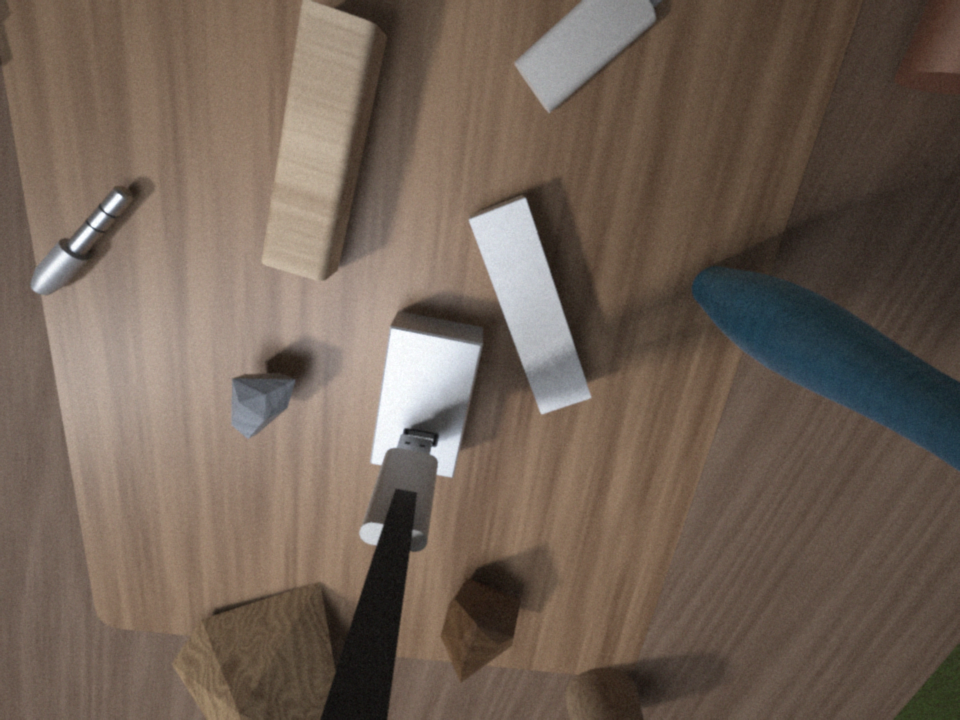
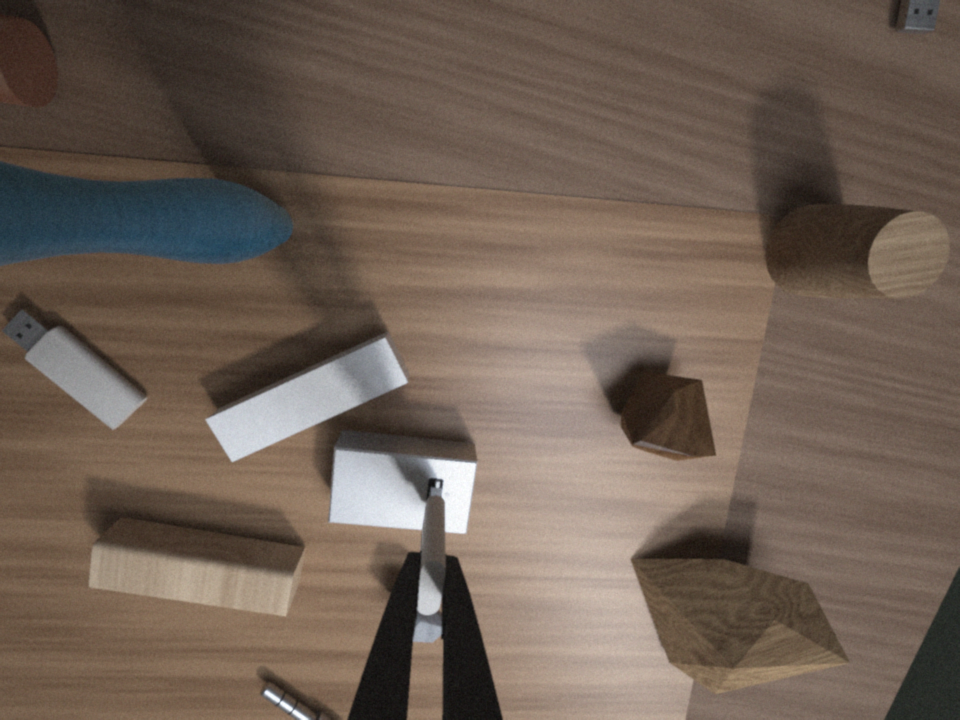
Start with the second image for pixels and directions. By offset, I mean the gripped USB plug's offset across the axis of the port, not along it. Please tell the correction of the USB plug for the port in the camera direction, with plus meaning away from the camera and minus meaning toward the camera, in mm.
-1.4 mm
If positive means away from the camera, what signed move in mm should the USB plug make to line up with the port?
-1.4 mm
